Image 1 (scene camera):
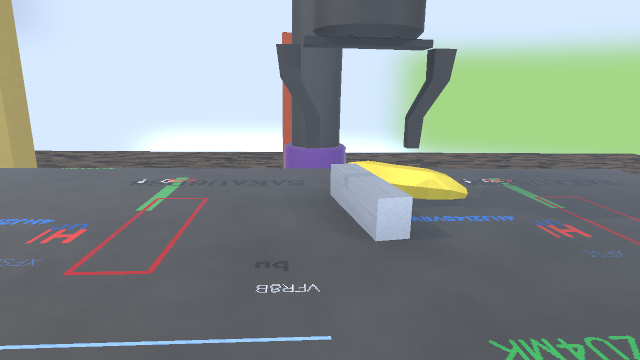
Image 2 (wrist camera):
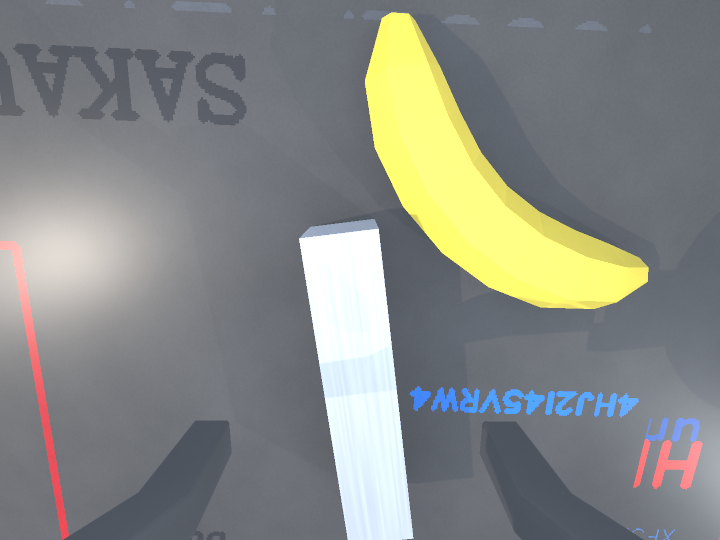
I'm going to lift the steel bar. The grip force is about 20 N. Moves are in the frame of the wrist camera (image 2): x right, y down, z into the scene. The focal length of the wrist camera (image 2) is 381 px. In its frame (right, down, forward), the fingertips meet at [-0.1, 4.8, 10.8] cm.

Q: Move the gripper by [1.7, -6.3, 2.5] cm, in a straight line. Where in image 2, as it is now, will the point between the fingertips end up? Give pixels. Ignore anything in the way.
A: [406, 226]

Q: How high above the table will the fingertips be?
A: 1.5 cm

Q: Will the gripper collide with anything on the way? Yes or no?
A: Yes
